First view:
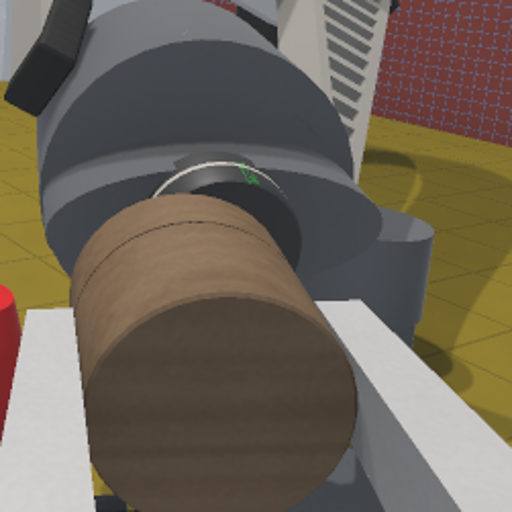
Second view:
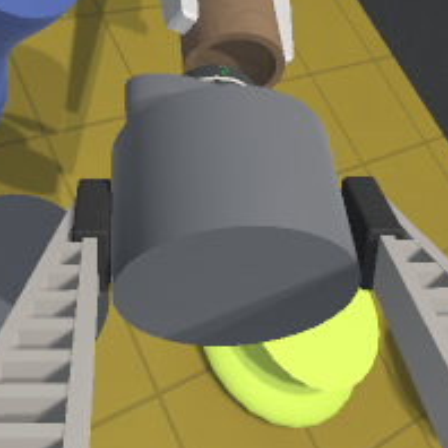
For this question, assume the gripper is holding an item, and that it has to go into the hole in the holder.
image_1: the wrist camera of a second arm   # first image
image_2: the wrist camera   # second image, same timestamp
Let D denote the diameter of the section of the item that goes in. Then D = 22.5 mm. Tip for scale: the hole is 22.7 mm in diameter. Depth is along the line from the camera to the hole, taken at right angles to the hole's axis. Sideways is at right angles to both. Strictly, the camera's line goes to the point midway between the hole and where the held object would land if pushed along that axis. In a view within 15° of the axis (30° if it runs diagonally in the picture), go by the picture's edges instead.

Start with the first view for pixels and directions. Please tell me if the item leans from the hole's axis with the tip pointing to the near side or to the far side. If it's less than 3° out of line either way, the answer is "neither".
neither
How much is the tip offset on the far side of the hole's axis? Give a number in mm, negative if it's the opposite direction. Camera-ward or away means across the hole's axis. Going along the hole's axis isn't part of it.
4
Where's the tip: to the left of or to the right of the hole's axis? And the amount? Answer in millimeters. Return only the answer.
Right, 8 mm
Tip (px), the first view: x=224, y=252
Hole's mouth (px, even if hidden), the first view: x=178, y=295
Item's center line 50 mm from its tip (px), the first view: x=167, y=130
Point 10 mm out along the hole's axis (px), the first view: x=165, y=258
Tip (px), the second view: x=210, y=93
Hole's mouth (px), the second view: x=234, y=69
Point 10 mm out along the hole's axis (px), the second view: x=237, y=97
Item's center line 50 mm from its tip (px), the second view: x=232, y=269
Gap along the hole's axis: 12 mm
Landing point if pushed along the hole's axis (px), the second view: x=206, y=59
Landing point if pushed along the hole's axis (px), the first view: x=246, y=296
